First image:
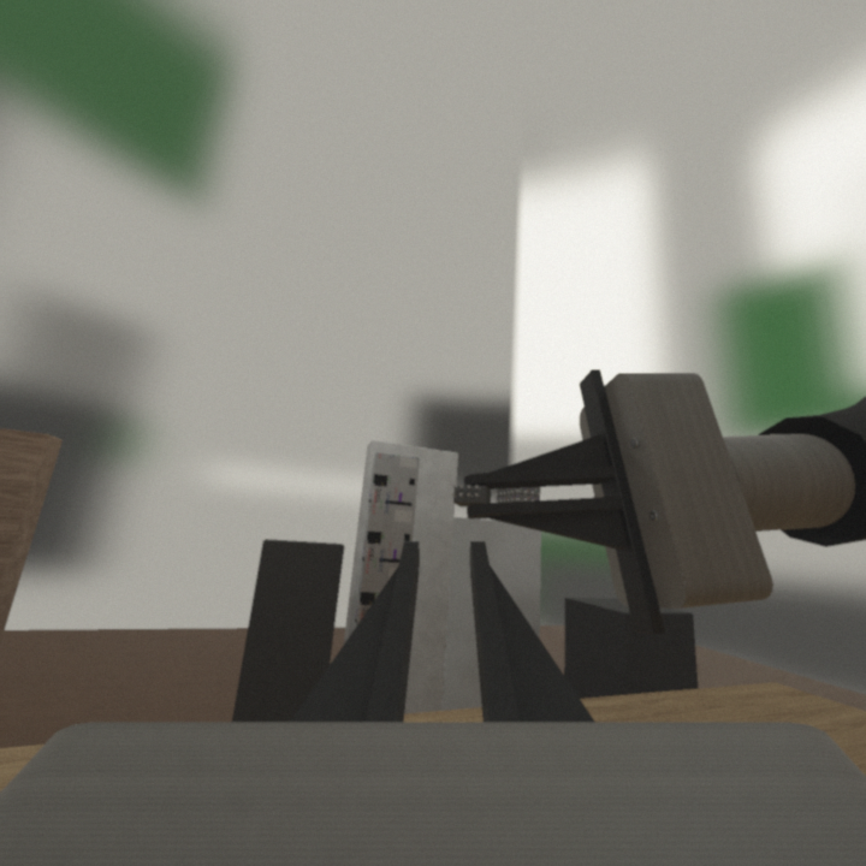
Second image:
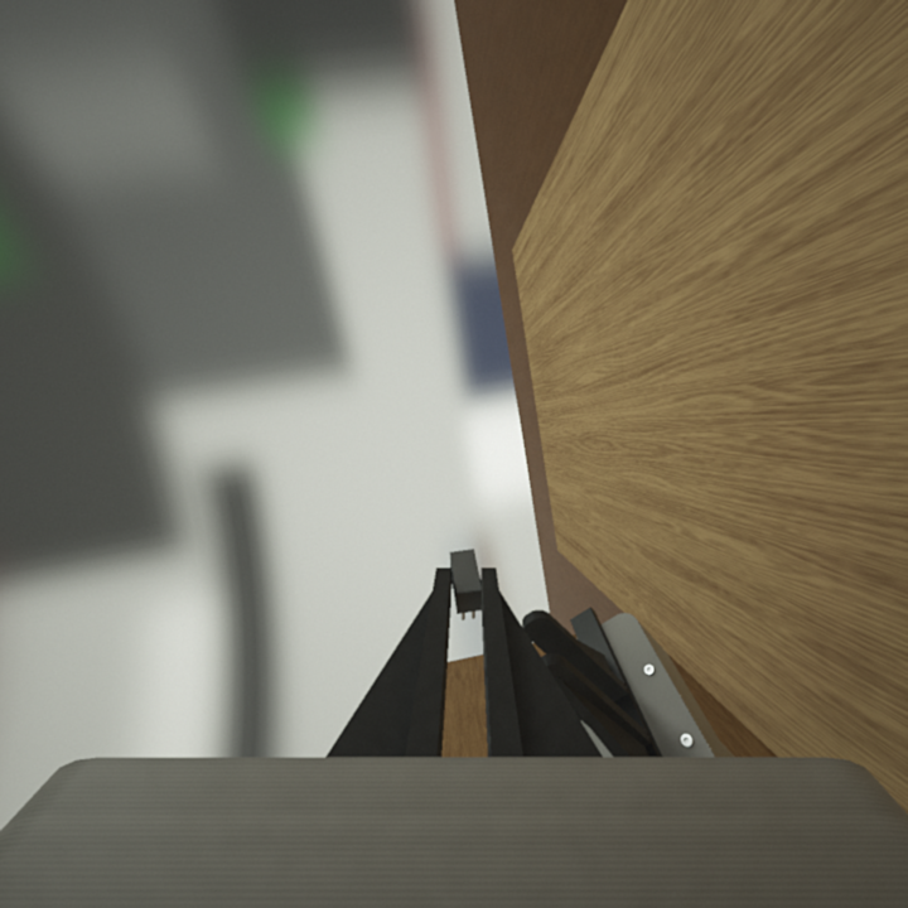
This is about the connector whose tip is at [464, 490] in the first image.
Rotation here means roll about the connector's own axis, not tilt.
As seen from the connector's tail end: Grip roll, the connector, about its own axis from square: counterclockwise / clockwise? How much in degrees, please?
counterclockwise, 9 deg

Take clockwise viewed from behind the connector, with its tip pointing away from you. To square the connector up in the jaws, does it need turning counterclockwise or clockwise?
clockwise

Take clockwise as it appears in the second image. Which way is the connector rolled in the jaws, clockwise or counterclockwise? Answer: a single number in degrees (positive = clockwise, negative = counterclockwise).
-9

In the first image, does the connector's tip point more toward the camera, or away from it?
toward
